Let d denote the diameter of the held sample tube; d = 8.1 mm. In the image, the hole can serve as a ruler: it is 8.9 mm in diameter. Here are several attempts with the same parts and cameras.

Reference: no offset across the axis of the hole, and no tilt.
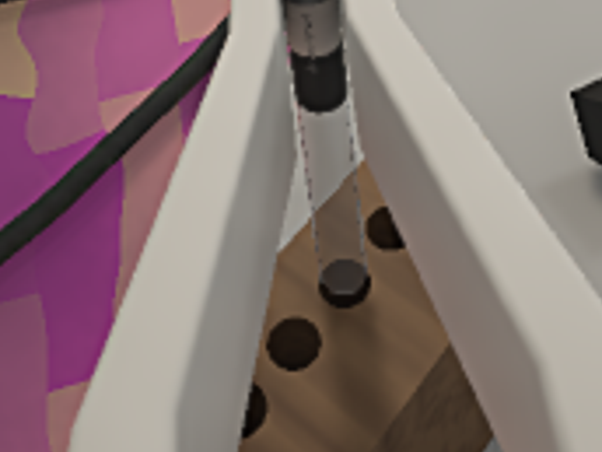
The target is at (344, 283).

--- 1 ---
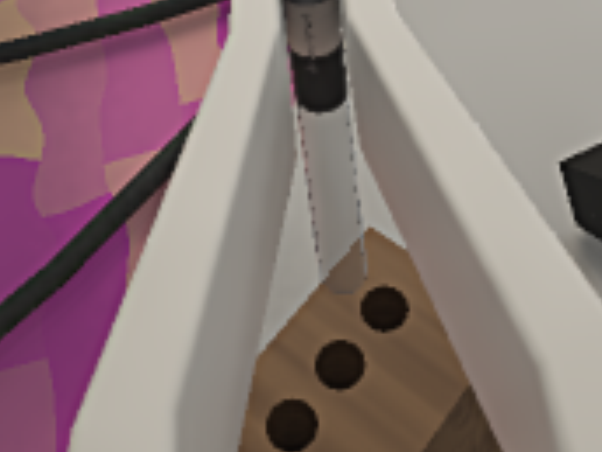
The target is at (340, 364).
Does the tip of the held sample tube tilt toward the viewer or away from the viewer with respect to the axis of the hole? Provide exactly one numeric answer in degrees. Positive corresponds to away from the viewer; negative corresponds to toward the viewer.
0

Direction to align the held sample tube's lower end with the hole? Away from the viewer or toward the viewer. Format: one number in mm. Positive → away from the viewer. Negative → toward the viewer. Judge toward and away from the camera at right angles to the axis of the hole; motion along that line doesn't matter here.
+0.4
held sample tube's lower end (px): (343, 274)

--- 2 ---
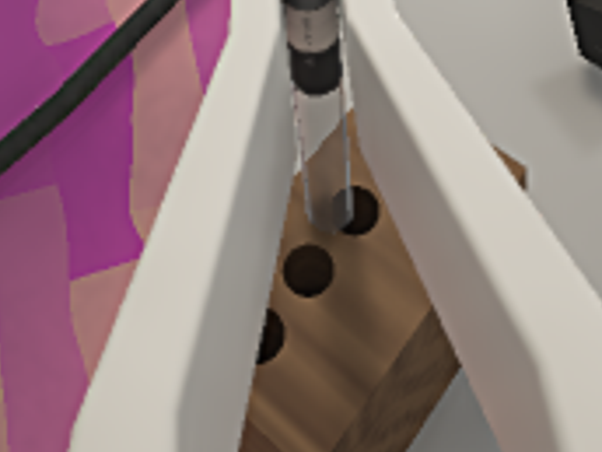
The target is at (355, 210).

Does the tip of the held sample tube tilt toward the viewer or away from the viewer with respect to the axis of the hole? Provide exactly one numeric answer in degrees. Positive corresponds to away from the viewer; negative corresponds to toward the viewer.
0
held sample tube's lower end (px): (329, 212)

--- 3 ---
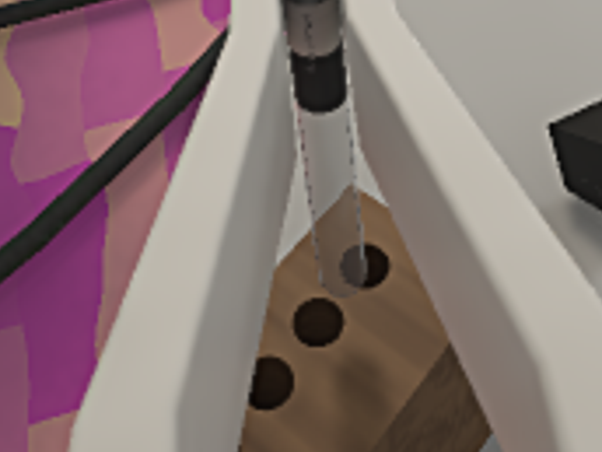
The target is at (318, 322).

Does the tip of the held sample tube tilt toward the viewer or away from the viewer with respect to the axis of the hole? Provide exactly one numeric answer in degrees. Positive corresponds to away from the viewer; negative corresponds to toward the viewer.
0
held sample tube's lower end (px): (342, 277)
